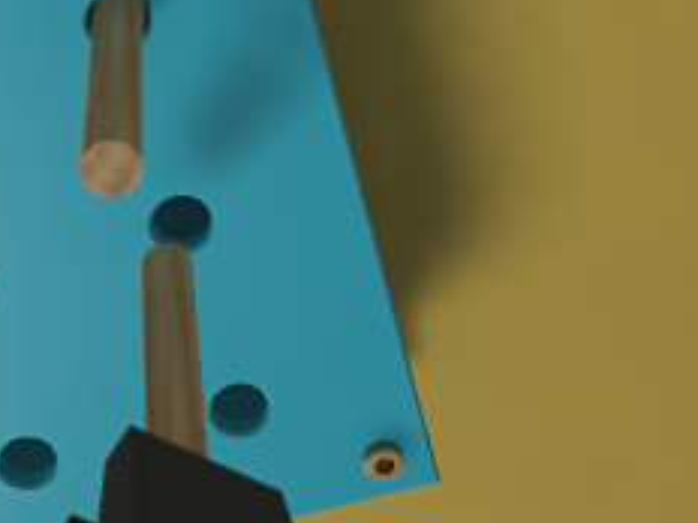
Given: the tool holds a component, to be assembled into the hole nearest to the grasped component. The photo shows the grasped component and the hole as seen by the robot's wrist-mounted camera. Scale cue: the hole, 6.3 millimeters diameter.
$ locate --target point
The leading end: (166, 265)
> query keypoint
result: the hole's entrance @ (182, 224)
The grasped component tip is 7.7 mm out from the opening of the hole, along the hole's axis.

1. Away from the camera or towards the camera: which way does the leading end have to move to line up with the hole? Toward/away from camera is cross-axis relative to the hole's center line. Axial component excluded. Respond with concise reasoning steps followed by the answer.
Leading end at (166, 265), hole at (182, 224)
Gap along the axis ≈ 7.7 mm
Pushed straight in, it lands at (165, 217)
Its miss has a component of 7.6 px towards the camera
Scale that way ≈ 8.48 px/mm
Offset = 7.6 / 8.48 = 0.9 mm
Final answer: away

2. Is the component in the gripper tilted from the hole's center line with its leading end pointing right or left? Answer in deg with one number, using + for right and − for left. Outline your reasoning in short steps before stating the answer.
Leading end at (166, 265)
20 mm back along its center line: (175, 417)
If it were straight, that would be at (170, 422)
The difference has a component of 4.5 px right
At about 12.23 px/mm, that's 4.5 / 12.23 = 0.4 mm
Its tail end leans asin(0.4 / 20) = 1° that way, so its leading end points left
Final answer: -1

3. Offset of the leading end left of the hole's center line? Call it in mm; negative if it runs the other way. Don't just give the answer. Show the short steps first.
Leading end at (166, 265), hole at (182, 224)
Gap along the axis ≈ 7.7 mm
Pushed straight in, it lands at (165, 217)
Its miss has a component of 16.3 px left
Scale that way ≈ 9.66 px/mm
Offset = 16.3 / 9.66 = 1.7 mm
Final answer: 1.7

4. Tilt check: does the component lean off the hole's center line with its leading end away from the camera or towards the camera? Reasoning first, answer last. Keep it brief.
If it were straight, the component would be seen about 37° from end-on
It's seen about 35° from end-on
Its tail end leans 37 - 35 = 2° towards the camera, so its leading end points away from the camera
Final answer: away

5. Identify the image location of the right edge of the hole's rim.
(212, 222)

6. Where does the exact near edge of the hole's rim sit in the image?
(181, 197)

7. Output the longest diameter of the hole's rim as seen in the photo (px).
61

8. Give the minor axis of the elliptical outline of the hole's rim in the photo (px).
53

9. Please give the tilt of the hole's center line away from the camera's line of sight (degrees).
35

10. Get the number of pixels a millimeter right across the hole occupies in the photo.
9.7

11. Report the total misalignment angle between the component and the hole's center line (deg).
2
